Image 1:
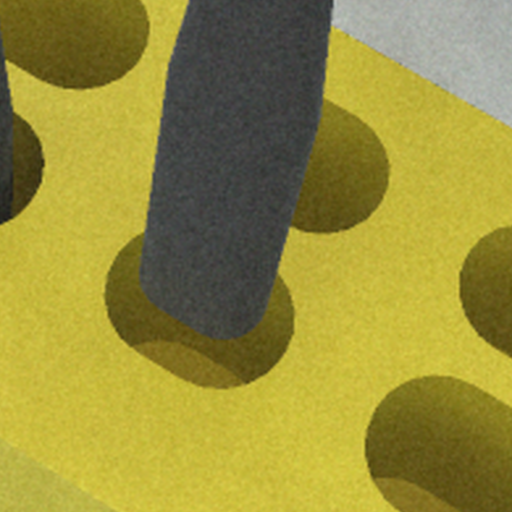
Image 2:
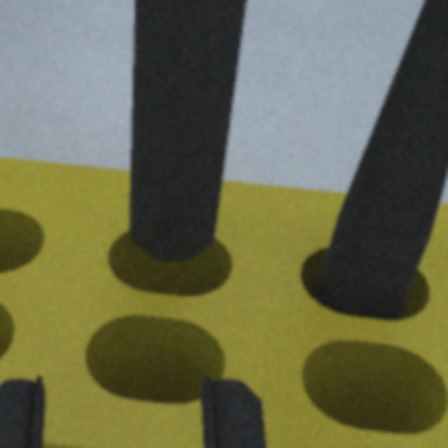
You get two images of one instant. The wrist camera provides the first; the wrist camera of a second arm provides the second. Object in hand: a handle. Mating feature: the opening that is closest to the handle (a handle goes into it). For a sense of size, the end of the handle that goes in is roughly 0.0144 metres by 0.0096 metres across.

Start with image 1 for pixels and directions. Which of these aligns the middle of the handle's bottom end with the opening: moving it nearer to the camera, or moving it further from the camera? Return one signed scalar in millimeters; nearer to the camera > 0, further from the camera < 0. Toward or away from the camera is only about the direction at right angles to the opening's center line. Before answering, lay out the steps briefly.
Image 1: lower end at (200, 299), opening at (200, 304)
Image 2: lower end at (170, 249), opening at (169, 259)
Let g be the gap along the axis, d the offset away from image 1's camera, and s the offset to the right in image 1
s ≈ 0.0 mm
In image 1 it looks 0.5 mm out along the axis: 0.39 g + 0.92 d = 0.5
In image 2 it looks 1.7 mm out along the axis: 0.71 g - 0.66 d - 0.22 s = 1.7
Solving: g = 2.1 mm, d = -0.3 mm
Final answer: -0.3

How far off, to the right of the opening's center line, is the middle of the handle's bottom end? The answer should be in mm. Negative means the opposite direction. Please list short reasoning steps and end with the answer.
Lower end at (200, 299), opening at (200, 304)
Gap along the axis ≈ 2.0 mm
Pushed straight in, it lands at (199, 307)
Its miss has a component of 0.5 px to the left
Scale that way ≈ 9.24 px/mm
Offset = 0.5 / 9.24 = 0.1 mm
Final answer: -0.1
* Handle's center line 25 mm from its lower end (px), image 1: (221, 199)
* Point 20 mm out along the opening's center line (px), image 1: (216, 226)
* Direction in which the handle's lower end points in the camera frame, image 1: [-0.17, 0.56, 0.81]
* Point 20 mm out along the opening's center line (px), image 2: (177, 166)
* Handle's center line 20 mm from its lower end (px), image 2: (178, 154)
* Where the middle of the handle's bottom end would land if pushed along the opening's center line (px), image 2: (169, 258)

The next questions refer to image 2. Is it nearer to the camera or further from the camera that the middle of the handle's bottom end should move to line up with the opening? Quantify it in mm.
0.3 mm nearer

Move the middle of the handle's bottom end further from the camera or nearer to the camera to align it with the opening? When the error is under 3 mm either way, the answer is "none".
none
